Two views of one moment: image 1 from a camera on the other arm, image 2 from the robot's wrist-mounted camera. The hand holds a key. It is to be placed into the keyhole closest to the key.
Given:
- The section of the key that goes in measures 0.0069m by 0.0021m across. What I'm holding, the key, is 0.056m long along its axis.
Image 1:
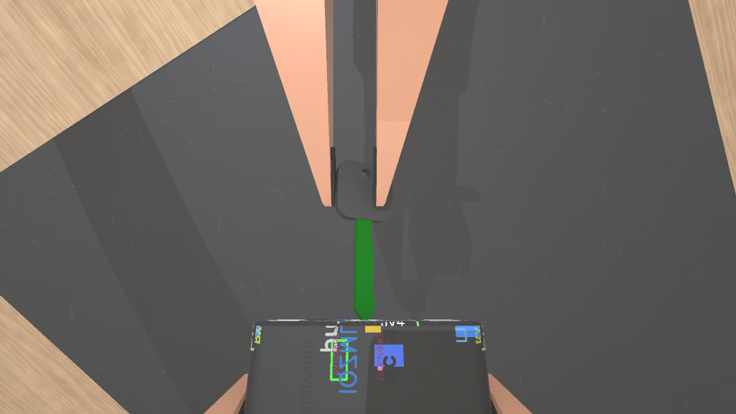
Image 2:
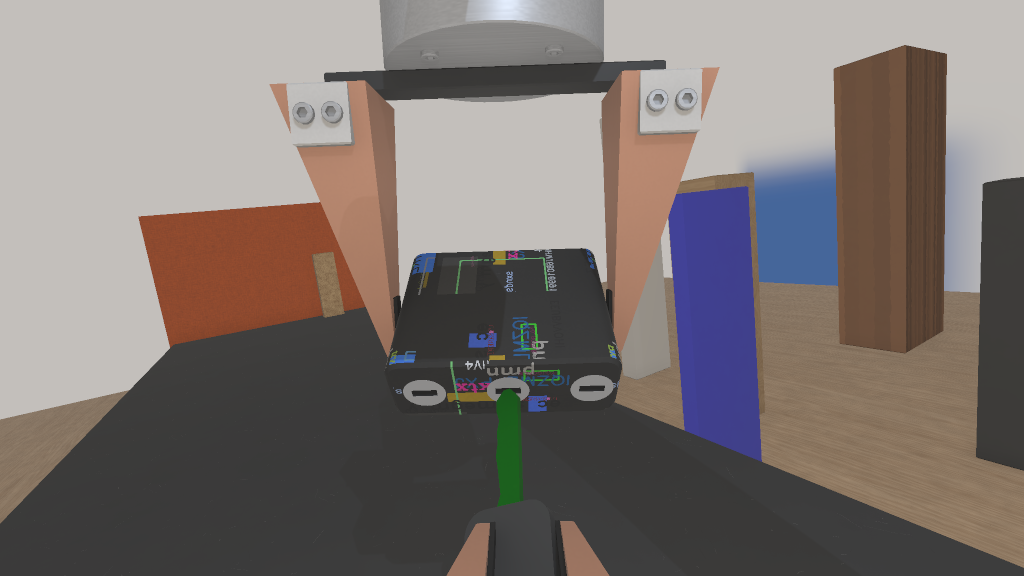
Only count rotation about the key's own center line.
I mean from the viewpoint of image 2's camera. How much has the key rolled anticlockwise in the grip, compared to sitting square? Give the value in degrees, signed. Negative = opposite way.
25
